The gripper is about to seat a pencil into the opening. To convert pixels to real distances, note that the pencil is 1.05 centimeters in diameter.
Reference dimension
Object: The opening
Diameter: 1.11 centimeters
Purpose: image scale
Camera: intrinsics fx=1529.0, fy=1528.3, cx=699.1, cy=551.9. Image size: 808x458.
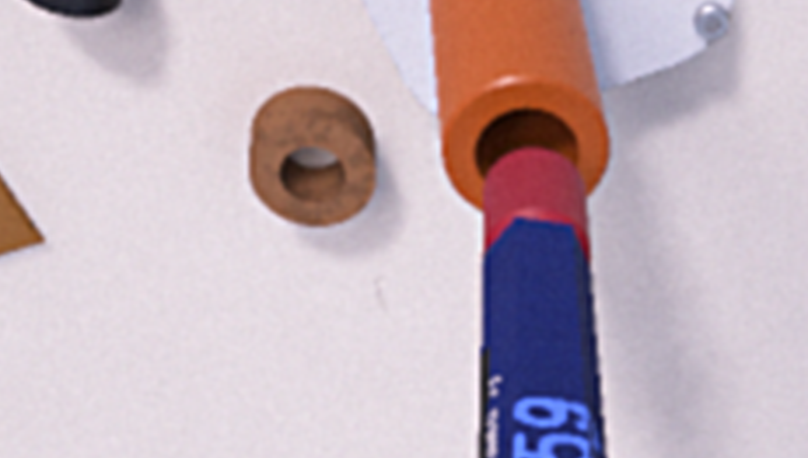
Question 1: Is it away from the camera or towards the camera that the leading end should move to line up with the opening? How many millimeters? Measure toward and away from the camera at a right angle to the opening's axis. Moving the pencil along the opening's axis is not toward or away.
towards, 0.1 mm
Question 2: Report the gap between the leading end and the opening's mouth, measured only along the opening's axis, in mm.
6.7 mm
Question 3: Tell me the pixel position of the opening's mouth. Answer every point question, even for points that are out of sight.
(526, 154)
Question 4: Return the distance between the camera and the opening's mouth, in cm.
16.7 cm
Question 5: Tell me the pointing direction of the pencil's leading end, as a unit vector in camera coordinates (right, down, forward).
[-0.10, -0.65, 0.75]
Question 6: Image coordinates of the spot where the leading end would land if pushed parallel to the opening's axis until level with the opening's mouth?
(529, 154)
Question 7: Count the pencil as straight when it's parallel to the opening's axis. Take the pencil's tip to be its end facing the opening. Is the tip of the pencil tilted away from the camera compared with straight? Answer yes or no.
yes
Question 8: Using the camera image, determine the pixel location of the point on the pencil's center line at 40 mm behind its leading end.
(542, 420)
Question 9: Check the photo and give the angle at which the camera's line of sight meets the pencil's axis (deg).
27 deg
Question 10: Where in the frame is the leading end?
(534, 191)
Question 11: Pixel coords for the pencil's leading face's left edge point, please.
(493, 196)
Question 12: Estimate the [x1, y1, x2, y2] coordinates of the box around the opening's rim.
[473, 107, 579, 198]
